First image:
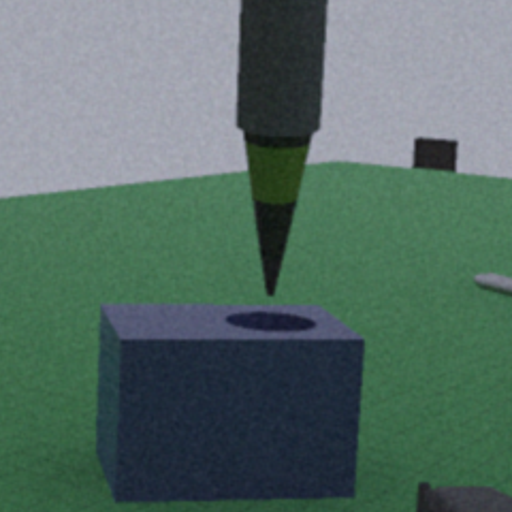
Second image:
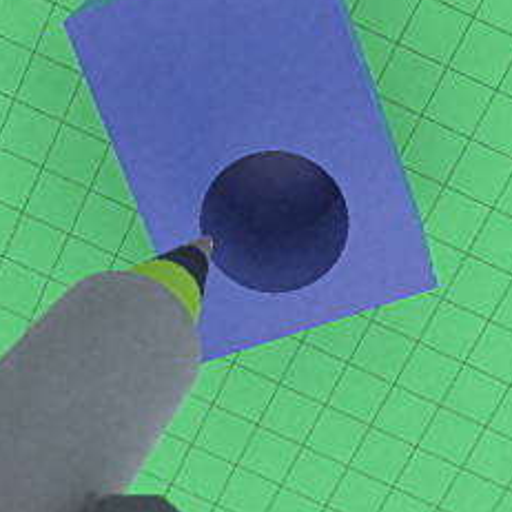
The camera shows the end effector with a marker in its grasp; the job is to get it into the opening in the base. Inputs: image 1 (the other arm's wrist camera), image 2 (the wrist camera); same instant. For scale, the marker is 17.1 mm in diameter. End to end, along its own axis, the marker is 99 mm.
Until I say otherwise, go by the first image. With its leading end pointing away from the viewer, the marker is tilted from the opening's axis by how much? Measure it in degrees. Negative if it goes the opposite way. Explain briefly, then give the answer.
If it were straight, the marker would be seen about 79° from end-on
It's seen about 69° from end-on
Its tail end leans 79 - 69 = 10° toward the viewer, so its leading end points away from the viewer
So: 10
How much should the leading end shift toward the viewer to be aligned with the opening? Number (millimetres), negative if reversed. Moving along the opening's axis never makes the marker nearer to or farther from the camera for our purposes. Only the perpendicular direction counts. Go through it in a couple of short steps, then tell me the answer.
The first image: leading end at (270, 295), opening at (270, 321)
The second image: leading end at (206, 242), opening at (273, 223)
Let g be the gap along the axis, d the offset away from the first image's camera, and s the offset to the right in the first image
s ≈ -0.4 mm
In the first image it looks 5.5 mm out along the axis: 0.98 g + 0.21 d = 5.5
In the second image it looks -8.5 mm across the axis (right is positive): 0.98 d + 0.18 s = -8.5
Solving: g = 7.5 mm, d = -8.6 mm
So: -8.6
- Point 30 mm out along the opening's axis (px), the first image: (278, 183)
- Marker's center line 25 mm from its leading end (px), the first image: (275, 180)
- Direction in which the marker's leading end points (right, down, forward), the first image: [-0.02, 0.94, 0.33]
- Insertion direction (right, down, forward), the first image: [-0.04, 0.99, 0.16]
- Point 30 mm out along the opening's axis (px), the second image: (266, 299)
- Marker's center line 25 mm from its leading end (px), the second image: (153, 309)
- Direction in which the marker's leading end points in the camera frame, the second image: [0.28, -0.30, 0.91]
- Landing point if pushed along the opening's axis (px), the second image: (210, 225)
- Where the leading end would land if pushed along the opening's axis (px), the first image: (268, 330)
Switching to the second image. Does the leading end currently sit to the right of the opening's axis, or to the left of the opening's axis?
Left
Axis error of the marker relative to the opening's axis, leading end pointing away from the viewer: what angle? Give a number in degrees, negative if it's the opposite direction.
-2
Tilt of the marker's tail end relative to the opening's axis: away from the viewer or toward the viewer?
Away
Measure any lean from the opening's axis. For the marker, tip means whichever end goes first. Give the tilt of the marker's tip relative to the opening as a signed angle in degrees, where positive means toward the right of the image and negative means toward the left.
+10°
